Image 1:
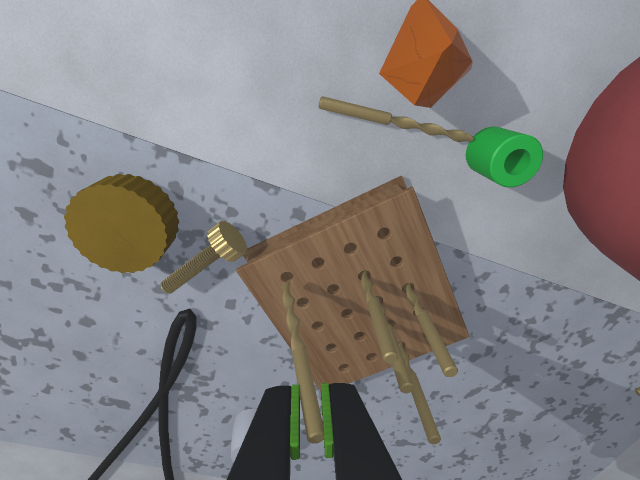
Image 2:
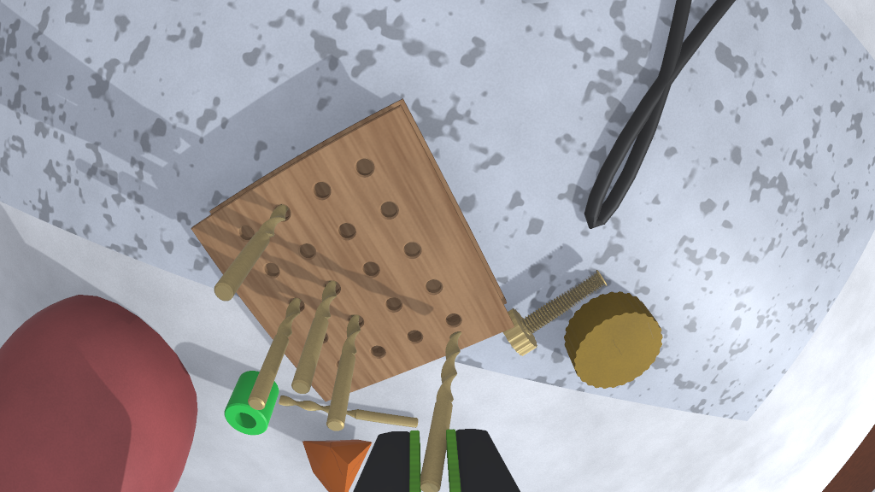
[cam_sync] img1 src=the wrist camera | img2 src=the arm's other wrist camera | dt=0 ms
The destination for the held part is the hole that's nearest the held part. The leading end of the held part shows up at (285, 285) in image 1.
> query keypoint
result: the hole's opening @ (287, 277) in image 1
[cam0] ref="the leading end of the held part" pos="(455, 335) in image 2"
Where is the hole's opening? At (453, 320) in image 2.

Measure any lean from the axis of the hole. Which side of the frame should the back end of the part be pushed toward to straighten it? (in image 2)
Right

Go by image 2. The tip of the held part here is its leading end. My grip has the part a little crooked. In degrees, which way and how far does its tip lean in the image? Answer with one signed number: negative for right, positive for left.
-8°

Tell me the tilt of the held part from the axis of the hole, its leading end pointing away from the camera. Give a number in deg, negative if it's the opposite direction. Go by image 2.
6

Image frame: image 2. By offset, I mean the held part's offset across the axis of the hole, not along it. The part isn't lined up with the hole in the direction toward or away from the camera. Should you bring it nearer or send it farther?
Nearer

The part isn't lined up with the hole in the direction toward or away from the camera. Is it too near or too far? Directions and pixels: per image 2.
Too far
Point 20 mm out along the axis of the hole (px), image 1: (285, 303)
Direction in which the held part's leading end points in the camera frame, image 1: [-0.21, -0.50, 0.84]
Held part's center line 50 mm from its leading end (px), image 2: (439, 431)
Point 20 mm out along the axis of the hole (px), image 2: (457, 354)
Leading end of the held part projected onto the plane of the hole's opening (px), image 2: (454, 322)
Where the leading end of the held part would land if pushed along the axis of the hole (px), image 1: (286, 275)
